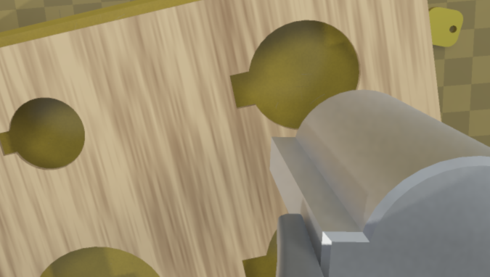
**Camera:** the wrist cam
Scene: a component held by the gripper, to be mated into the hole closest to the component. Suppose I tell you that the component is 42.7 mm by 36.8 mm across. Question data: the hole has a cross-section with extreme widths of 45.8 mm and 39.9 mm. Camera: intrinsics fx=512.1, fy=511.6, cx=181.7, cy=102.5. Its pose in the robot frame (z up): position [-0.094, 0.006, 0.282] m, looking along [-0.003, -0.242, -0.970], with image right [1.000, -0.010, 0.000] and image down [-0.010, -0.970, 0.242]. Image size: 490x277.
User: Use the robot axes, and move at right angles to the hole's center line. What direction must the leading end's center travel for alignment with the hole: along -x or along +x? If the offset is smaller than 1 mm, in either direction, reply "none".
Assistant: -x

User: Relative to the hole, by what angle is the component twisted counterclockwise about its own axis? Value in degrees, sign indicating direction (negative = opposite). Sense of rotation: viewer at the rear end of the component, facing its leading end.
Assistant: -13.6

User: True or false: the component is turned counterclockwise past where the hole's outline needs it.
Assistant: False

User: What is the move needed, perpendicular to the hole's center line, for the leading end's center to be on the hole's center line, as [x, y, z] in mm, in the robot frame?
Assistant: [-5.4, 13.6, 0.0]

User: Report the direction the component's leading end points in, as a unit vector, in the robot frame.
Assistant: [0.02, -0.03, -1.00]

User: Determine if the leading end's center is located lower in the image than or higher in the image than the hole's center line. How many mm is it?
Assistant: lower, 13.5 mm

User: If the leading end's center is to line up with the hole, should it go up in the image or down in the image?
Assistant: up

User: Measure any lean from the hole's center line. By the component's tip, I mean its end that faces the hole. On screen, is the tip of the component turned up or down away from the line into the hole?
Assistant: down

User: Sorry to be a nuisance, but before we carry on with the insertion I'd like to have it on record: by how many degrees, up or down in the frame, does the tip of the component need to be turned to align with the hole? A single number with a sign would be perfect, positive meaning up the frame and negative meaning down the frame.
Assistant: +1.7°

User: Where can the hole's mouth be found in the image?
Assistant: (304, 76)

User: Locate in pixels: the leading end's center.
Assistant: (356, 153)

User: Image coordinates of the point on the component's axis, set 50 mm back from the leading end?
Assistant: (441, 236)

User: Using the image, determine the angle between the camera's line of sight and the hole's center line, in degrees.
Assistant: 17.3 degrees

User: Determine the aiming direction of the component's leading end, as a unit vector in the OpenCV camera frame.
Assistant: [0.02, -0.21, 0.98]

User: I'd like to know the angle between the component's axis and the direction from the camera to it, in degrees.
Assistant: 24.9 degrees

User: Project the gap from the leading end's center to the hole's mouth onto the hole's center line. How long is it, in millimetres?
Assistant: 43.0 mm

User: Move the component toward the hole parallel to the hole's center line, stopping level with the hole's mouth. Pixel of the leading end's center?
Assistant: (317, 113)

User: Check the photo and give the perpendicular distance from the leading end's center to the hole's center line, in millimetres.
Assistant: 14.6 mm
